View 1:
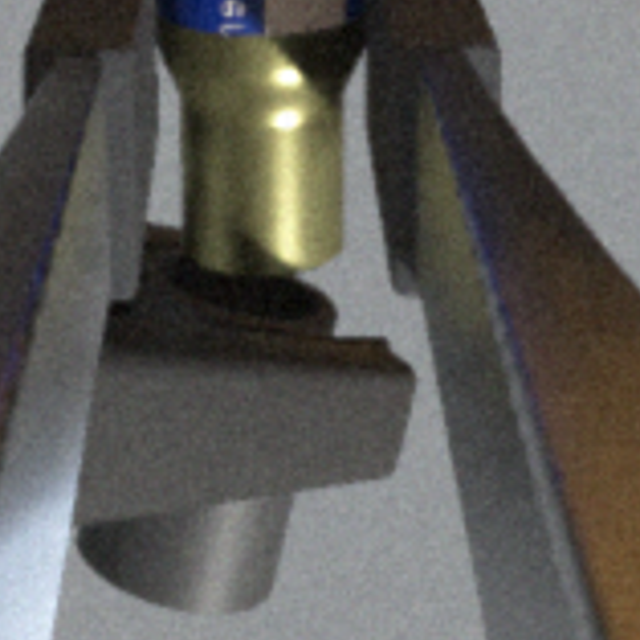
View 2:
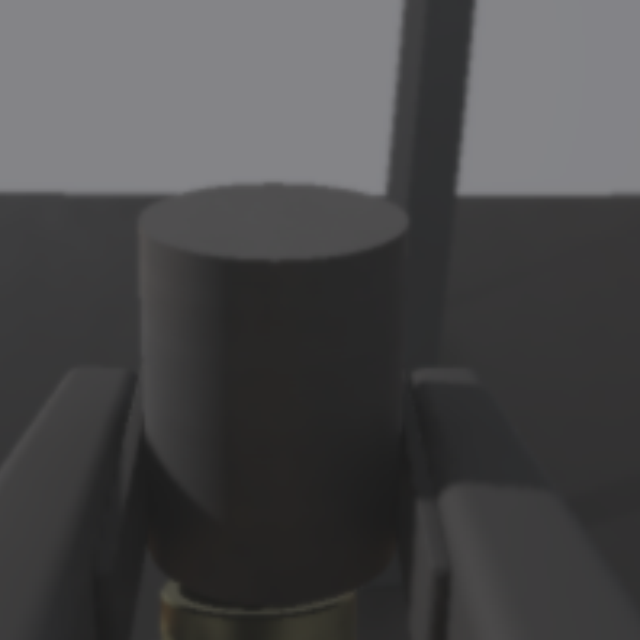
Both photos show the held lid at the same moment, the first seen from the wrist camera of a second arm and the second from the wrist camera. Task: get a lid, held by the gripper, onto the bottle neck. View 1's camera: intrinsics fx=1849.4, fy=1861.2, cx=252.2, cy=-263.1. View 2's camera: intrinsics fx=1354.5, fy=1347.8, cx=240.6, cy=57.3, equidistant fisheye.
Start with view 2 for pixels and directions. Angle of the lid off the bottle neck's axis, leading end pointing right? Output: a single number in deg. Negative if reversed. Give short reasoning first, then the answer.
Leading end at (272, 543)
20 mm back along its center line: (273, 302)
If it were straight, that would be at (268, 287)
The difference has a component of 4.0 px right
At about 13.63 px/mm, that's 4.0 / 13.63 = 0.3 mm
Its back end leans asin(0.3 / 20) = 1° that way, so its leading end points left
=> -1
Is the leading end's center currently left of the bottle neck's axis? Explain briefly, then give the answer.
Leading end at (272, 543), bottle neck at (257, 587)
Gap along the axis ≈ 4.1 mm
Pushed straight on, it lands at (272, 593)
Its miss has a component of 15.1 px right
Scale that way ≈ 12.91 px/mm
Offset = 15.1 / 12.91 = 1.2 mm
=> No
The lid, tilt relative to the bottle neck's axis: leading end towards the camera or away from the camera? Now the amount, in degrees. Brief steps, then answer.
If it were straight, the lid would be seen about 76° from end-on
It's seen about 60° from end-on
Its back end leans 76 - 60 = 16° towards the camera, so its leading end points away from the camera
=> 16 deg away
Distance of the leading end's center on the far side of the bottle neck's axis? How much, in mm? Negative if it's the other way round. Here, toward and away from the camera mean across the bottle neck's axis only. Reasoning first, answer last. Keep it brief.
View 2: leading end at (272, 543), bottle neck at (257, 587)
View 1: leading end at (240, 285), bottle neck at (263, 243)
Let g be the gap along the axis, d the offset away from view 2's camera, and s the offset to the right in view 2
s ≈ 1.2 mm
In view 2 it looks 3.5 mm out along the axis: 0.96 g + 0.28 d = 3.5
In view 1 it looks -2.2 mm across the axis (right is positive): 0.87 d - 0.5 s = -2.2
Solving: g = 4.2 mm, d = -1.8 mm
=> -1.8
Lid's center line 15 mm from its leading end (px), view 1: (203, 441)
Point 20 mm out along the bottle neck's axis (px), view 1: (265, 446)
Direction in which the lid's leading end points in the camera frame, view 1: [0.24, -0.97, -0.01]
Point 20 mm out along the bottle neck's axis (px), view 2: (254, 339)
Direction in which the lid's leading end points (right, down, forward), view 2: [0.00, 0.99, 0.17]
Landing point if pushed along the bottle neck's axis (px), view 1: (240, 243)
